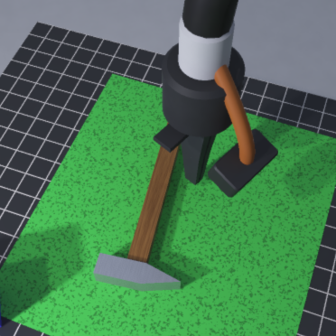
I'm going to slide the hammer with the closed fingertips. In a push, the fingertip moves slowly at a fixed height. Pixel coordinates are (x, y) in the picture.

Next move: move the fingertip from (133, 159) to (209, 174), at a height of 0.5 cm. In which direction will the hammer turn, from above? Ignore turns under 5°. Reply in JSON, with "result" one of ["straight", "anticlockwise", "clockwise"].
{"result": "clockwise"}
